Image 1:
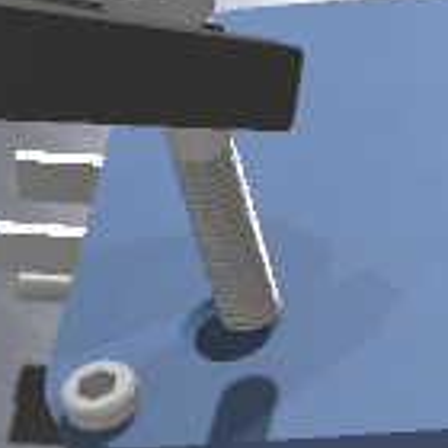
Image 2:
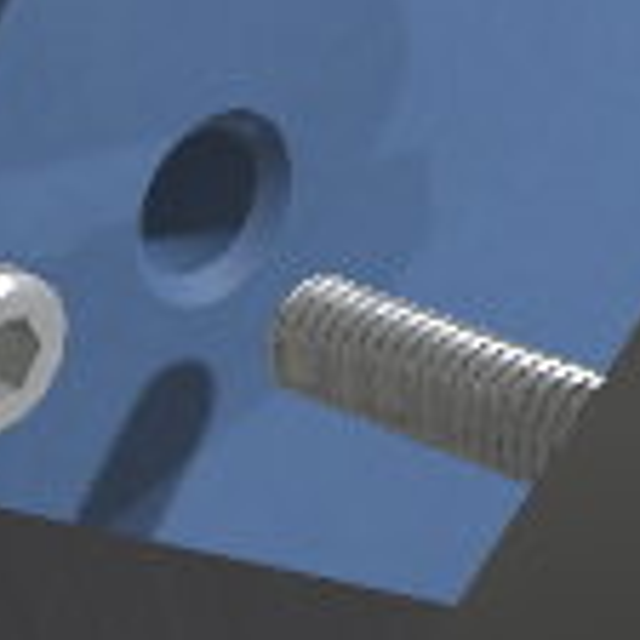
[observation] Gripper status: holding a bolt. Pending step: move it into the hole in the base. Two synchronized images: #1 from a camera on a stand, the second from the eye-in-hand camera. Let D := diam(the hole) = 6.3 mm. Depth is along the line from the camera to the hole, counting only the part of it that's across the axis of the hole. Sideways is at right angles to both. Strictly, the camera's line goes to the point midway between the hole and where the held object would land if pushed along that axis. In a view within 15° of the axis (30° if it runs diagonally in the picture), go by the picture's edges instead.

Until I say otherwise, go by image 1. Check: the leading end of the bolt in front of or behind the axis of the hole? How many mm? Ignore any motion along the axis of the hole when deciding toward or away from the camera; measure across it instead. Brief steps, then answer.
Image 1: leading end at (249, 311), hole at (229, 326)
Image 2: leading end at (306, 331), hole at (216, 208)
Let g be the gap along the axis, d the offset away from image 1's camera, and s the offset to the right in image 1
s ≈ 1.9 mm
In image 1 it looks 0.6 mm out along the axis: 0.76 g + 0.65 d = 0.6
In image 2 it looks 3.1 mm across the axis (down is positive): -0.94 d - 0.34 s = 3.1
Solving: g = 4.2 mm, d = -4.0 mm
Final answer: In front, 4.0 mm
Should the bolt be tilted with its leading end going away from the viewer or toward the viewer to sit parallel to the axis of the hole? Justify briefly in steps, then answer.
If it were straight, the bolt would be seen about 49° from end-on
It's seen about 52° from end-on
Its rear end leans 52 - 49 = 3° away from the viewer, so its leading end points toward the viewer
Final answer: Away
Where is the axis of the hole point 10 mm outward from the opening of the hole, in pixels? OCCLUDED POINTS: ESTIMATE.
(199, 234)
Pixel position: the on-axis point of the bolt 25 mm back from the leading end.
(172, 47)
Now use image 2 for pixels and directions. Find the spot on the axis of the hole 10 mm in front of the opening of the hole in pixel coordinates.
(400, 285)
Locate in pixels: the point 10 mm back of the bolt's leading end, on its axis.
(500, 404)
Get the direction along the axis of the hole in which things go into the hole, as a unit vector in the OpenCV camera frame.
[-0.83, -0.24, 0.50]
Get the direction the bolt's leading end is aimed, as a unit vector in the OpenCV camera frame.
[-0.85, -0.20, 0.49]
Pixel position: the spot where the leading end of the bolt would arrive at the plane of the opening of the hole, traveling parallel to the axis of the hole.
(231, 298)
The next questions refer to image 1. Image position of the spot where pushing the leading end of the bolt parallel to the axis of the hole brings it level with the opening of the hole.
(262, 350)
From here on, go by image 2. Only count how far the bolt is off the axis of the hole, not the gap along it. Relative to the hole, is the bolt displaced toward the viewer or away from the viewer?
Away from the viewer
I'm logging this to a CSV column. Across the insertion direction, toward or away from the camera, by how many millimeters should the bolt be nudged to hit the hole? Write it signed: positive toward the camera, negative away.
3.2
